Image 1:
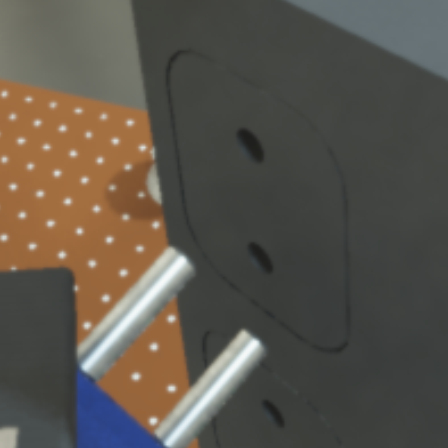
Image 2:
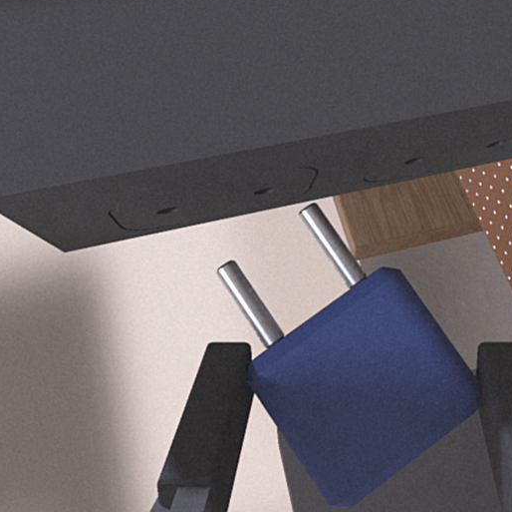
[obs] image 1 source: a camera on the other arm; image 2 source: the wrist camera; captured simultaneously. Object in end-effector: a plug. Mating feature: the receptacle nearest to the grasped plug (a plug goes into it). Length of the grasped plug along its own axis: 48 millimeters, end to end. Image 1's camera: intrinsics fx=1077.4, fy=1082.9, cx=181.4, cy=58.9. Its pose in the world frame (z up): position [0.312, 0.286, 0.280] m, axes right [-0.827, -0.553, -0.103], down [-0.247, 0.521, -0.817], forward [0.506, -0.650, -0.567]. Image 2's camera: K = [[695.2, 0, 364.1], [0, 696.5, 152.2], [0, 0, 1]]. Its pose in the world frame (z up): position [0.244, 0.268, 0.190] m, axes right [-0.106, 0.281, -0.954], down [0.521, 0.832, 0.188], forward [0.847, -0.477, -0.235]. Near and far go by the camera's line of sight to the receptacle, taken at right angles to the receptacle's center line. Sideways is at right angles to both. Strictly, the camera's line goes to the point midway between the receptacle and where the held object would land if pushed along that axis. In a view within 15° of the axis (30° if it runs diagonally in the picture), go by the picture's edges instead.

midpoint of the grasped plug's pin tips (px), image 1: (222, 299)
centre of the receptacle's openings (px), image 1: (255, 204)
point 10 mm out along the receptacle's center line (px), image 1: (195, 245)
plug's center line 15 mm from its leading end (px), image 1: (139, 393)
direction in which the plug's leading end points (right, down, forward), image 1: [0.68, -0.70, 0.23]
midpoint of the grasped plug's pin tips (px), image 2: (265, 236)
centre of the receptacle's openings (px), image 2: (218, 200)
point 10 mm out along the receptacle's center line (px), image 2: (228, 250)
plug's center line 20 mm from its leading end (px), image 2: (324, 323)
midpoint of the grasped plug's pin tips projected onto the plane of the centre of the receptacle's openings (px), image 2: (255, 189)
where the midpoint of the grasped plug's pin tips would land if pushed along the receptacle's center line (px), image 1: (276, 259)
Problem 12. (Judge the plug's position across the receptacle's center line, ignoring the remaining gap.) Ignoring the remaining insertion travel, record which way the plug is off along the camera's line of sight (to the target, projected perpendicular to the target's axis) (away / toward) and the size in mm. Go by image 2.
Toward, 3.0 mm
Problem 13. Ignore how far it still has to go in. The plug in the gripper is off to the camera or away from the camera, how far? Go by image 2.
To the camera, 3.0 mm.
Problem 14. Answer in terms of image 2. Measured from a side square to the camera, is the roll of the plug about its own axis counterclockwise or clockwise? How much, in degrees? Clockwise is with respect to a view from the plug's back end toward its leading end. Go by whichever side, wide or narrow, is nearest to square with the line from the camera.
3° counterclockwise
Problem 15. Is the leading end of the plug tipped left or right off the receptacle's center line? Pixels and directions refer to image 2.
left
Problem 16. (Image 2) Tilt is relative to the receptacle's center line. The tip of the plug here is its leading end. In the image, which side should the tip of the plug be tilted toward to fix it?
Right
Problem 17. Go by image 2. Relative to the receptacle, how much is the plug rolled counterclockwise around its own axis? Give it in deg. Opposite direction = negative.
10
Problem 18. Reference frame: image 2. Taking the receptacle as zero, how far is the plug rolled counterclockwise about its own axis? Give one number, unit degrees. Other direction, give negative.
10
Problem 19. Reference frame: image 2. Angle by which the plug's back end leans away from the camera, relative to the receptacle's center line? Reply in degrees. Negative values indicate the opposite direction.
2
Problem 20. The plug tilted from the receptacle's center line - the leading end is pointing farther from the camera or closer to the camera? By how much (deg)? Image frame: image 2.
2° closer
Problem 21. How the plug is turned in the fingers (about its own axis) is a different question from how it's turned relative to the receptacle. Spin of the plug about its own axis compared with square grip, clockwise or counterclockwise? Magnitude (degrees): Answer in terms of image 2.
3° clockwise
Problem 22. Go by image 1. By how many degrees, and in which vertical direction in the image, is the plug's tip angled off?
13° up
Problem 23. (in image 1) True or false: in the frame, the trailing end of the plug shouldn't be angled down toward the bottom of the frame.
True
